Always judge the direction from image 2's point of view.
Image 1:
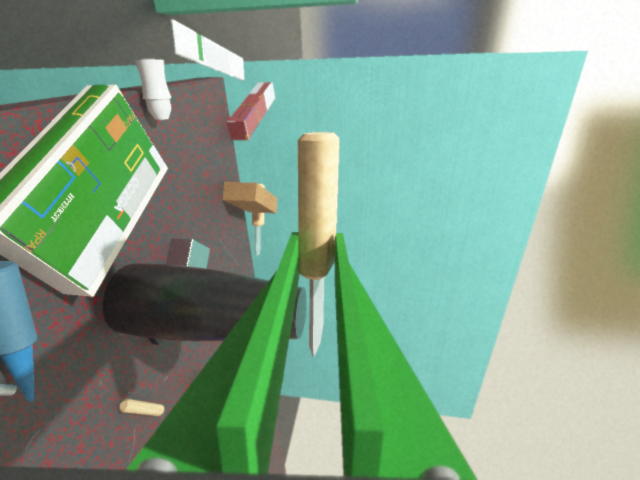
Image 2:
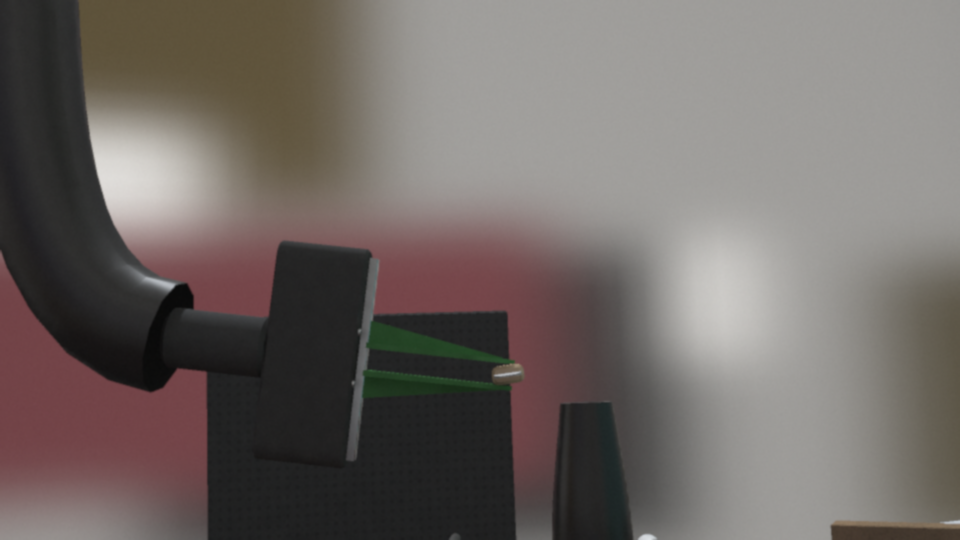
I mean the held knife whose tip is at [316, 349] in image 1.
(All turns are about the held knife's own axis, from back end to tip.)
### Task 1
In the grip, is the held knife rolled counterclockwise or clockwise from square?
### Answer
counterclockwise

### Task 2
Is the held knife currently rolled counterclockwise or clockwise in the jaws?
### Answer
counterclockwise
